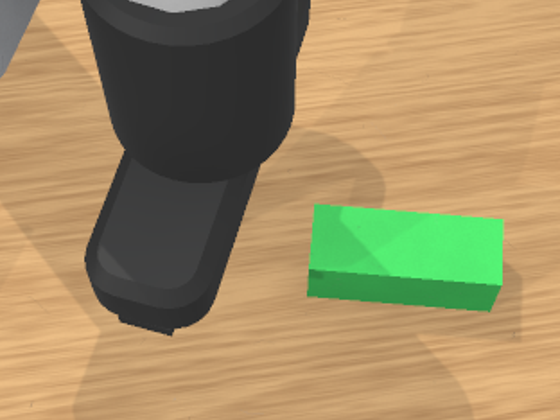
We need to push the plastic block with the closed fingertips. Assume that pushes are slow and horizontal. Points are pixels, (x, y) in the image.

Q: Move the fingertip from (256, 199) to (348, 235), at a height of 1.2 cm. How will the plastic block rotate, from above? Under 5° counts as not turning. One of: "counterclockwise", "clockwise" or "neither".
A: neither

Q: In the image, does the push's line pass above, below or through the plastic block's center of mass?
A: Through it

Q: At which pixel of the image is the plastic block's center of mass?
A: (403, 258)
